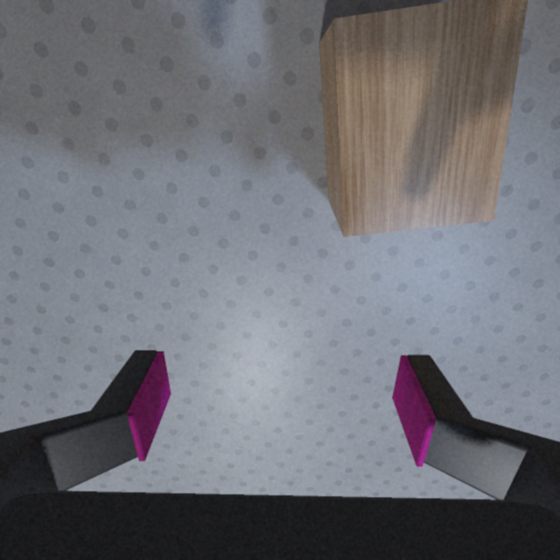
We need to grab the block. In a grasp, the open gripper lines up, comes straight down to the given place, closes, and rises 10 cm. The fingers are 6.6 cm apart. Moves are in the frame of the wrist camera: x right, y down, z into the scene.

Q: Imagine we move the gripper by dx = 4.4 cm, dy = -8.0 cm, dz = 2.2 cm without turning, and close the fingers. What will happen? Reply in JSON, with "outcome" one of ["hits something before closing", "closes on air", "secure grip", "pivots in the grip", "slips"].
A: {"outcome": "secure grip"}
